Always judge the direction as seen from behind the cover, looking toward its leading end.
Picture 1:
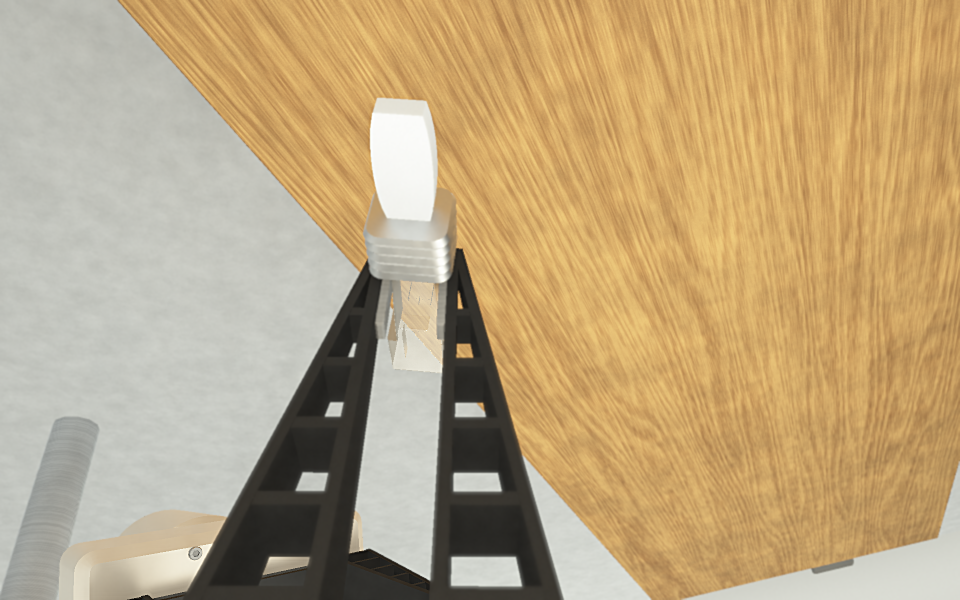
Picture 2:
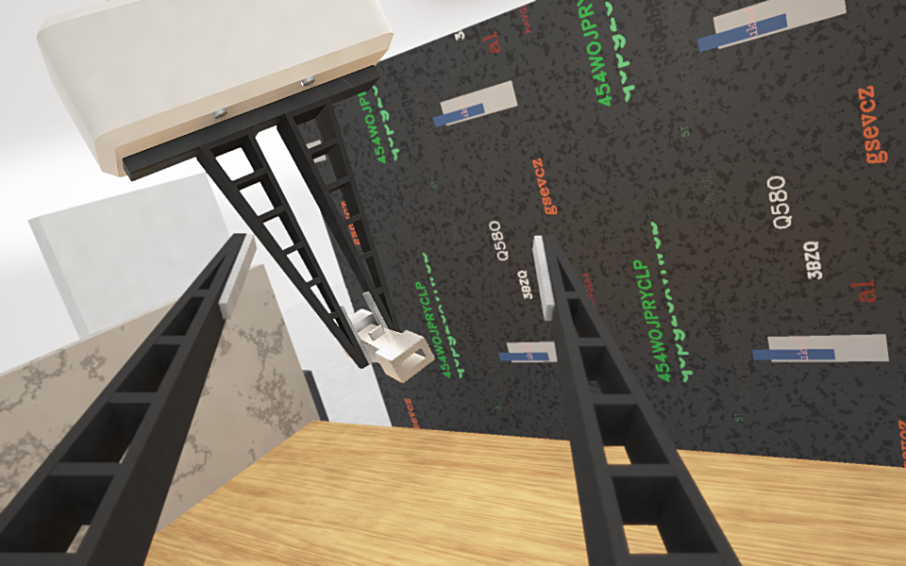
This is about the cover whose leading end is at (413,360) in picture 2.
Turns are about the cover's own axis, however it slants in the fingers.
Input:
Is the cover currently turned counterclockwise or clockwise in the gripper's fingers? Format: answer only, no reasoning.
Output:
clockwise
